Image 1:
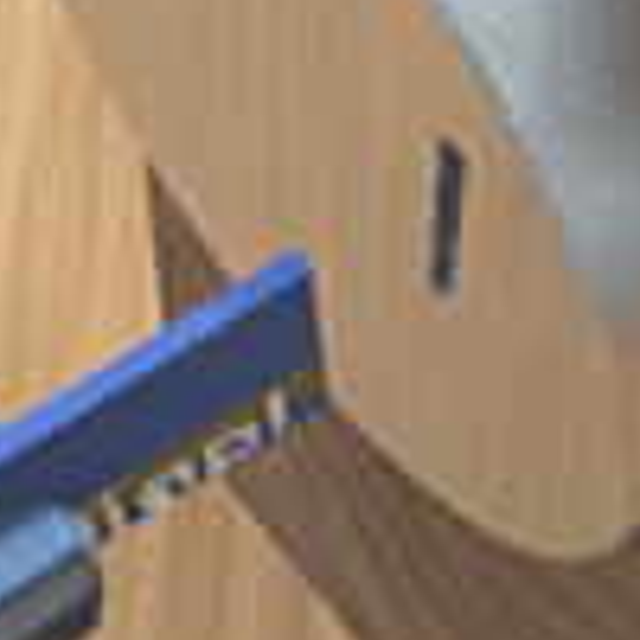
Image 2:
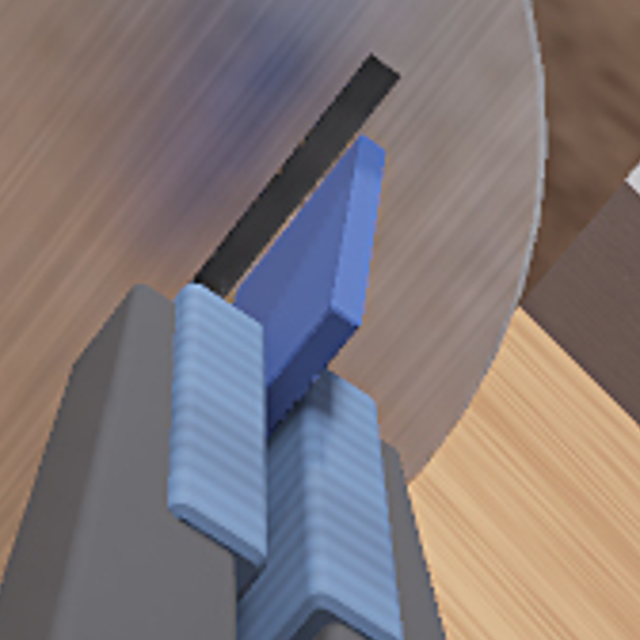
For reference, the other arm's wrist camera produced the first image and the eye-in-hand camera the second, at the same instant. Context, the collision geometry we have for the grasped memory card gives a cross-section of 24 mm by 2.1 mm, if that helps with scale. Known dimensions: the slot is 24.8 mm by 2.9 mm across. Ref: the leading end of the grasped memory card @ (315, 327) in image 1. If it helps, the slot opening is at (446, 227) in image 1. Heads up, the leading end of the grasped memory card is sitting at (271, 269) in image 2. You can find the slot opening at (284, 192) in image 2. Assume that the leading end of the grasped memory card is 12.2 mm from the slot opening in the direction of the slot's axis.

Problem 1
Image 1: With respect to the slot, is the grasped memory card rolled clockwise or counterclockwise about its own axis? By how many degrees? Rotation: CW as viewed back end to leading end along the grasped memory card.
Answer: Counterclockwise, 1°
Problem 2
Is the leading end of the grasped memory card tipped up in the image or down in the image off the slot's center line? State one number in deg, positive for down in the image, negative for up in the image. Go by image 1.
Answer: +3
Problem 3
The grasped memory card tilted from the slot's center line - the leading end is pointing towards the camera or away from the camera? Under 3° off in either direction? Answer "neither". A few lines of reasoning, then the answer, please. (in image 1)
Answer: If it were straight, the grasped memory card would be seen about 75° from end-on
It's seen about 80° from end-on
Its back end leans 80 - 75 = 5° away from the camera, so its leading end points towards the camera
Answer: Towards
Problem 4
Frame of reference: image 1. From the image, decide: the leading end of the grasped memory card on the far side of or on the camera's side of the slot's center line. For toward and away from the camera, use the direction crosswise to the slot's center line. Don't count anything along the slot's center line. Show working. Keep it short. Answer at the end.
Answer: Image 1: leading end at (315, 327), slot at (446, 227)
Image 2: leading end at (271, 269), slot at (284, 192)
Let g be the gap along the axis, d the offset away from image 1's camera, and s the offset downward in image 1
s ≈ 0.7 mm
In image 1 it looks 12.1 mm out along the axis: 0.95 g + 0.32 d = 12.1
In image 2 it looks -1.1 mm across the axis (right is positive): -0.87 d + 0.5 s = -1.1
Solving: g = 12.2 mm, d = 1.7 mm
Answer: Far side
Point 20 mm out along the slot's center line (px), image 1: (229, 375)
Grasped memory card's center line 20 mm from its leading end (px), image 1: (84, 470)
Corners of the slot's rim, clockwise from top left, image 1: (440, 131), (466, 159), (451, 314), (428, 287)
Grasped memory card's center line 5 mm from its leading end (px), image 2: (265, 295)
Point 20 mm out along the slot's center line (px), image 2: (288, 289)
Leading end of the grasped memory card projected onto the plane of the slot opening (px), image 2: (270, 211)
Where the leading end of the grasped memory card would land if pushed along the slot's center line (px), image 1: (445, 238)
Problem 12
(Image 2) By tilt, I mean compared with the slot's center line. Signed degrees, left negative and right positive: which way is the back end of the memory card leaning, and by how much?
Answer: -5°
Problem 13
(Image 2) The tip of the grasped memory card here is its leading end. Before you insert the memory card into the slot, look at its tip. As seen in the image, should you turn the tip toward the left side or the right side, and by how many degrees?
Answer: The left side, 5 degrees
